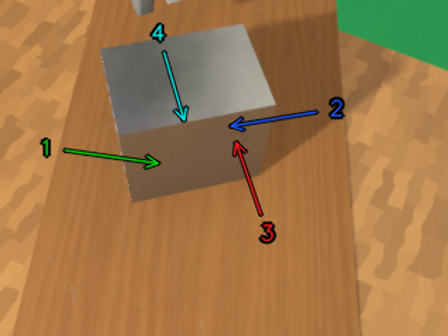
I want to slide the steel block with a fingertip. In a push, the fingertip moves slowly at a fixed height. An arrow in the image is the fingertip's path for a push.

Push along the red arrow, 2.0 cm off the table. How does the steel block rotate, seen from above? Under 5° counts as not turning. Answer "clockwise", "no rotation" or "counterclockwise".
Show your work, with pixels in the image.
The push goes from [260, 214] to [236, 142].
In the image, it goes mostly up.
The center of mass is at [185, 117]. Projected to the push's height, it's at [185, 134].
The push's line passes right of the center of mass.
Pushing up, right of the center of mass, turns it counterclockwise.
Answer: counterclockwise
